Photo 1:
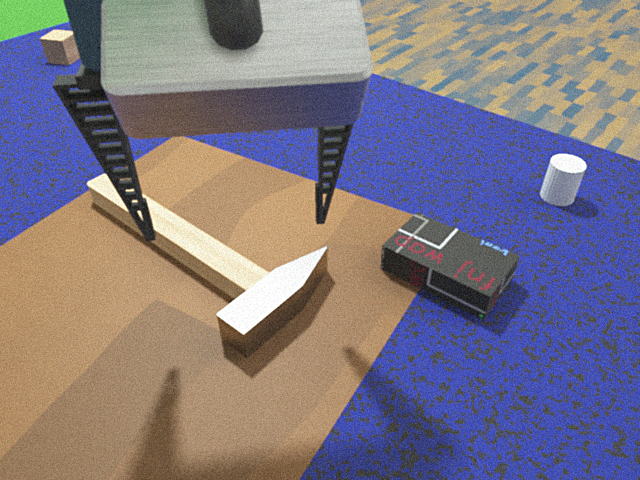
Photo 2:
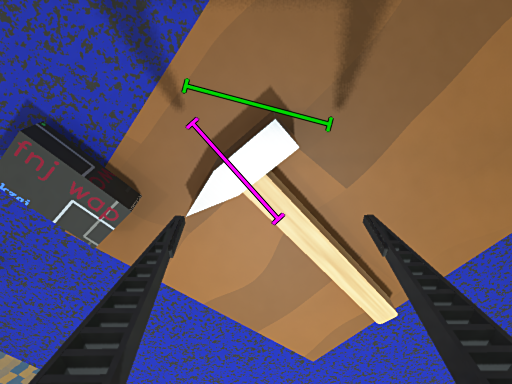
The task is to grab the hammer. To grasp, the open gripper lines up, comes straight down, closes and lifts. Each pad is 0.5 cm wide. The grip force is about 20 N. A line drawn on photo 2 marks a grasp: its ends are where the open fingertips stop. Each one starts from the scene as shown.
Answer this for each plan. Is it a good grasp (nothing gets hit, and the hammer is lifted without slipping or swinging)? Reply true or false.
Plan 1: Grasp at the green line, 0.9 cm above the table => false
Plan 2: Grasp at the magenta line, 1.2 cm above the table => false
